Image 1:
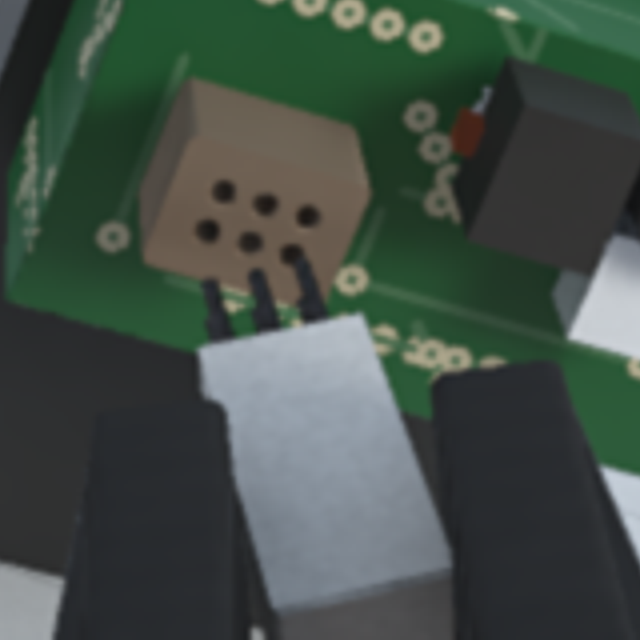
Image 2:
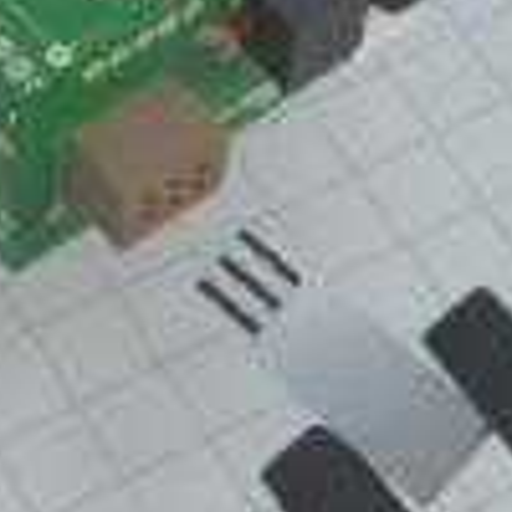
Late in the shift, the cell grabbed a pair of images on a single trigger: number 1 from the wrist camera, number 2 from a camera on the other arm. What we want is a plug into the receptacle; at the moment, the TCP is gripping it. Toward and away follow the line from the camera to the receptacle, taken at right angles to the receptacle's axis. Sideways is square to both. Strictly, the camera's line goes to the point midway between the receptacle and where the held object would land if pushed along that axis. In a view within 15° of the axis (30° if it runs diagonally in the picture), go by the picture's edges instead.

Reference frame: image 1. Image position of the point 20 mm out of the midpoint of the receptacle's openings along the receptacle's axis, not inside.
[287, 418]

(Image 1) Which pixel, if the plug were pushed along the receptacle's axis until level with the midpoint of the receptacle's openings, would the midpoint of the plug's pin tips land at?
[248, 231]

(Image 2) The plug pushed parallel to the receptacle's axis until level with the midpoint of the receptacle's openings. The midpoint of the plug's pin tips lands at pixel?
[170, 199]

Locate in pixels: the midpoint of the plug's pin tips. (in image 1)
[257, 293]

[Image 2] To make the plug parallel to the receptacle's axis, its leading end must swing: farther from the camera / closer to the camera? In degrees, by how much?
Farther, 9.5°

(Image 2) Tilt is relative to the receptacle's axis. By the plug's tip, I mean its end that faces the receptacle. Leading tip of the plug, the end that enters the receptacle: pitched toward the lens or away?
Toward the lens

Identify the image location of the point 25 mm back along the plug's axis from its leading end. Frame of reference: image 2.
[456, 462]

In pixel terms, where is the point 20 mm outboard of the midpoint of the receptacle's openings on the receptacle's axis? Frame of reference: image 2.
[329, 369]

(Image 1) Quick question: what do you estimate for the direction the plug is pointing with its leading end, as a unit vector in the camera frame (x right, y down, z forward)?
[-0.25, -0.43, 0.87]

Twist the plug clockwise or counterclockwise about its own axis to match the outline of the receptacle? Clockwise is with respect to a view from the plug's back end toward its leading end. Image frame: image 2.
Clockwise

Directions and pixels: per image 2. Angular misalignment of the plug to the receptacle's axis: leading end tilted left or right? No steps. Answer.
Left

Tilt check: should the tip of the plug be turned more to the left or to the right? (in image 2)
right

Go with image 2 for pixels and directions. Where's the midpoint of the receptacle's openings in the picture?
[173, 194]

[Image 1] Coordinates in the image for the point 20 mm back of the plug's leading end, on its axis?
[342, 556]

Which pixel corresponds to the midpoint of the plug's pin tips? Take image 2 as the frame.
[222, 259]

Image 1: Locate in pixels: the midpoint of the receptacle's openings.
[256, 225]

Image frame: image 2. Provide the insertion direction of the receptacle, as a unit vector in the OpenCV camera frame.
[-0.60, -0.74, 0.32]

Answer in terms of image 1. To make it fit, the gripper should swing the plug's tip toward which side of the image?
Right

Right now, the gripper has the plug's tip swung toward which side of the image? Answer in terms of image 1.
Left
